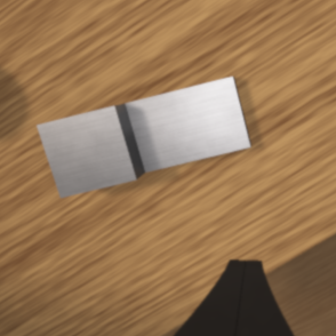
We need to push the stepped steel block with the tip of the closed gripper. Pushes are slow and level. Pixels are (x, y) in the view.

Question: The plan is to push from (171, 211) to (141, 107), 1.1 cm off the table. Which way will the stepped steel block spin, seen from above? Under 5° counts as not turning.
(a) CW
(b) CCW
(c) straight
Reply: b
